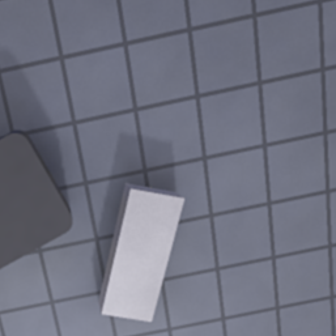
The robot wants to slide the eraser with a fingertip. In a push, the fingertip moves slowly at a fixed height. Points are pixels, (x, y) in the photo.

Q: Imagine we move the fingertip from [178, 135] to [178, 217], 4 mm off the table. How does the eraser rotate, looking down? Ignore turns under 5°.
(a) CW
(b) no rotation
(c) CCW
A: a
